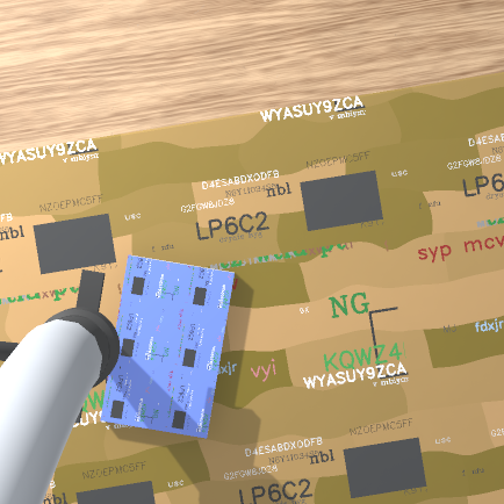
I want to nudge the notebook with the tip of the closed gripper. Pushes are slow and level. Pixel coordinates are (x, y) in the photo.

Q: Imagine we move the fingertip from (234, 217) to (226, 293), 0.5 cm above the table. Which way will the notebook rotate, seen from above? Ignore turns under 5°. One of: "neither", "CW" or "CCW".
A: CW
